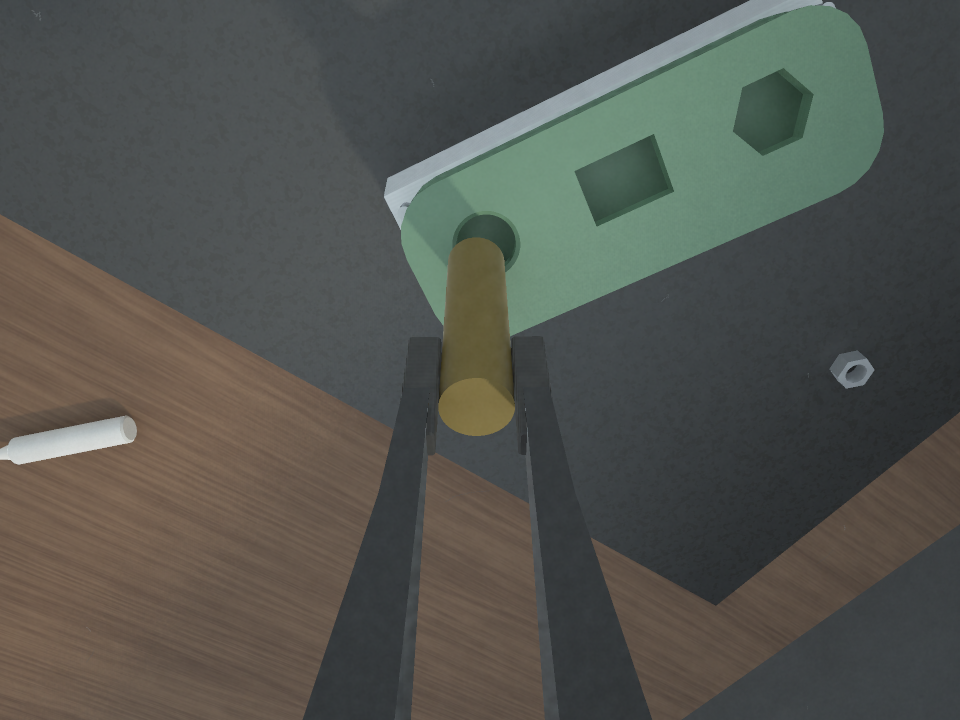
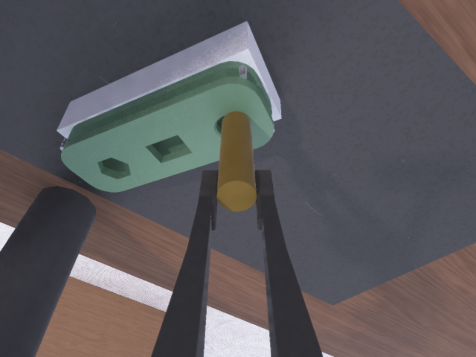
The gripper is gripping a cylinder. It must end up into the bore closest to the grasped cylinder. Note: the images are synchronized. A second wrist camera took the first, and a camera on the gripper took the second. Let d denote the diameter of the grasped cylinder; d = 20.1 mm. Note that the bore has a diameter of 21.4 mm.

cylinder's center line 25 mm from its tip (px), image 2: [236, 142]
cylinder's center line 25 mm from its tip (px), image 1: [476, 300]
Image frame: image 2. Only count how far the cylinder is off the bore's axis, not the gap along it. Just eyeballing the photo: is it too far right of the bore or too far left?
It's too far right.
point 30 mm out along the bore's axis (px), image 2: [231, 159]
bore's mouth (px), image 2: [231, 127]
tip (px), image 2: [236, 124]
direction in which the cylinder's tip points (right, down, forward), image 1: [0.00, -0.60, 0.80]
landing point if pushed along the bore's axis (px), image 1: [476, 261]
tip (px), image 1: [476, 262]
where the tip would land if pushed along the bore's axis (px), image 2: [236, 121]
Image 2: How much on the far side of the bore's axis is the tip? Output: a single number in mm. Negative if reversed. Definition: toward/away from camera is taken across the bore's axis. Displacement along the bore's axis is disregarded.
-5.8
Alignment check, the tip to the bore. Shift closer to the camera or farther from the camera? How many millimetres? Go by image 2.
5.8 mm farther
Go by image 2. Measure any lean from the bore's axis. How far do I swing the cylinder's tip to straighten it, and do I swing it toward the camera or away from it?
15°, toward the camera
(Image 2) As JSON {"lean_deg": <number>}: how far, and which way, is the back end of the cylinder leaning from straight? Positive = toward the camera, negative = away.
{"lean_deg": 15}
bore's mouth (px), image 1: [486, 245]
